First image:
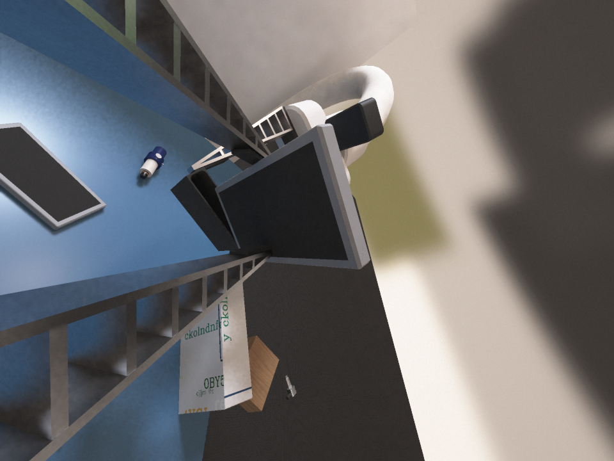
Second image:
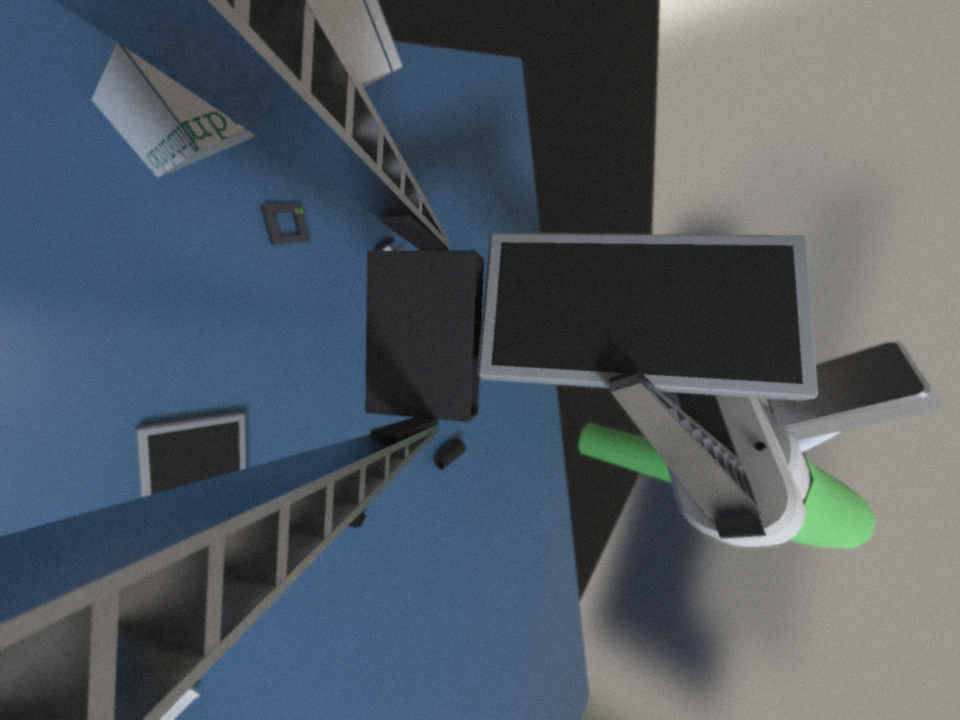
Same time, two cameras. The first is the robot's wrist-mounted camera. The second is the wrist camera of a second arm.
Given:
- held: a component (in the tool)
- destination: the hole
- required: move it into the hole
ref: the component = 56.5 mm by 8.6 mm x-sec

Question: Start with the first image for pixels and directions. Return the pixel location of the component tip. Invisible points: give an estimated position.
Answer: (233, 223)

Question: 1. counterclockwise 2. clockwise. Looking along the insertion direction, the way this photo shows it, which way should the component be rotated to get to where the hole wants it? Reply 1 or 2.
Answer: 1

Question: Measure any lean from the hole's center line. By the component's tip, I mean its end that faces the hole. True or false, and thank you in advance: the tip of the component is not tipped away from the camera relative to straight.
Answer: False

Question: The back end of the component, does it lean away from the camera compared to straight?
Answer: No

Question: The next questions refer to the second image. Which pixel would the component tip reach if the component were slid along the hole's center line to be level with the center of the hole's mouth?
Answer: (478, 305)

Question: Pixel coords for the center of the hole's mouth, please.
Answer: (477, 337)

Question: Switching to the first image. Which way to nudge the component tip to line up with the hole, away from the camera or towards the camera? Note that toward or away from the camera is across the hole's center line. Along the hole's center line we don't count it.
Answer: towards

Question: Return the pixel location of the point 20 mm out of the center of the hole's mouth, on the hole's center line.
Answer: (235, 205)

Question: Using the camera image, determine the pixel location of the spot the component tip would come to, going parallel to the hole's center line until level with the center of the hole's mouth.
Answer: (232, 224)

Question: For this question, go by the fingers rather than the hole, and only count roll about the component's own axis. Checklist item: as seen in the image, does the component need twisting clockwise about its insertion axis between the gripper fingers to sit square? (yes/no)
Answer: Yes

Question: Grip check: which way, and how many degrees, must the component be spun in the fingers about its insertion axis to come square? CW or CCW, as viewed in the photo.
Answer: CW 21°

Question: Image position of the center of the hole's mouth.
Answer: (223, 209)

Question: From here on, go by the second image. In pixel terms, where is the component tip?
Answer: (484, 305)

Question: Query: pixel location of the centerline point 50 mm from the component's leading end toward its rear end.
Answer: (620, 310)

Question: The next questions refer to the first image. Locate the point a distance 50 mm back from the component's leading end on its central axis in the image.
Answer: (267, 216)

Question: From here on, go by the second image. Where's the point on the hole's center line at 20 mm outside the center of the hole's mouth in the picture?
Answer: (529, 339)

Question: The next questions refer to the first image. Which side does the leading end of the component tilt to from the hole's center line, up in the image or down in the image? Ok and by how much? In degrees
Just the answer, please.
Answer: 0°

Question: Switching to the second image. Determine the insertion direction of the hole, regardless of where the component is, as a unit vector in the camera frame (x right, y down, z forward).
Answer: [-0.98, -0.06, 0.20]
